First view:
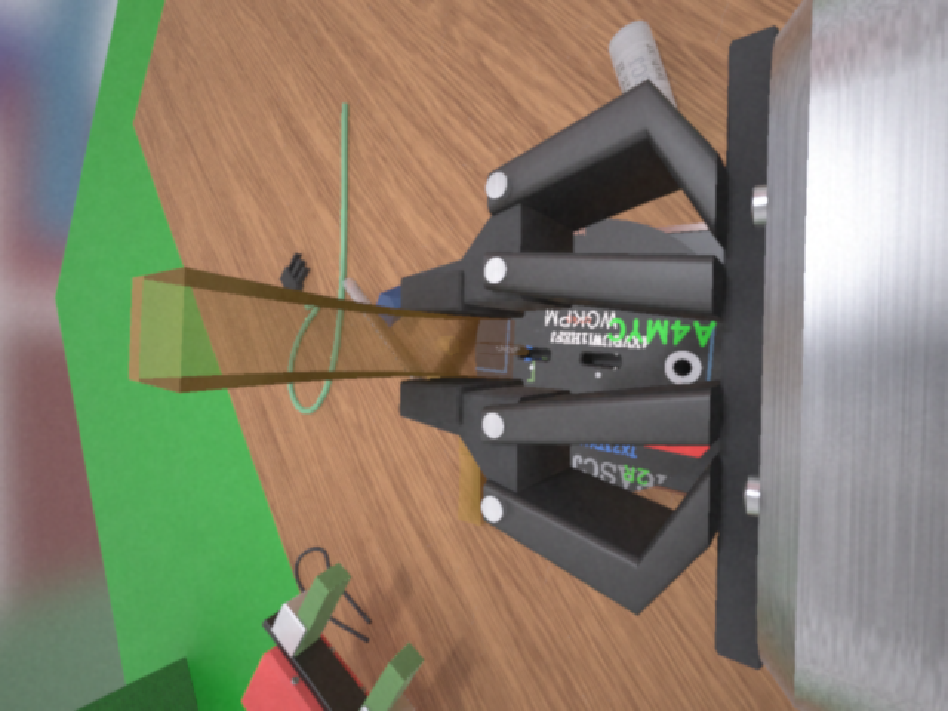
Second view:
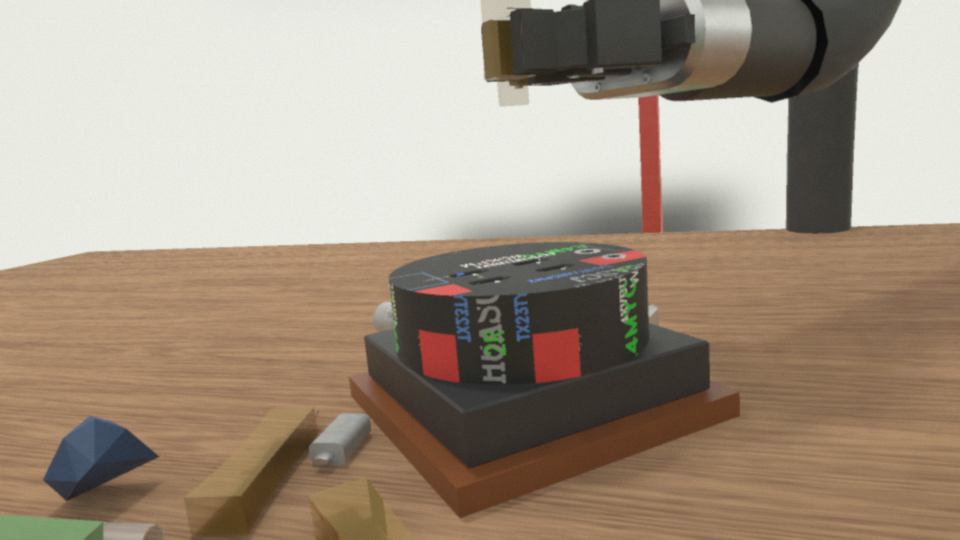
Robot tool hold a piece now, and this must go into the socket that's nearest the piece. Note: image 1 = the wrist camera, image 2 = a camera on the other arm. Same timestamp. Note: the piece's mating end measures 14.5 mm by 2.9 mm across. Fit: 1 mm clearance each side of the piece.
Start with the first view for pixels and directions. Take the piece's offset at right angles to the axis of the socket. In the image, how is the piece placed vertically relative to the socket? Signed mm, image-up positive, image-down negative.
+4 mm

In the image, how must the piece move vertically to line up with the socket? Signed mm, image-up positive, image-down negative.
-4 mm

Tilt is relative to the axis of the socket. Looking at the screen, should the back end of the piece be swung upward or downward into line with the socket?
downward
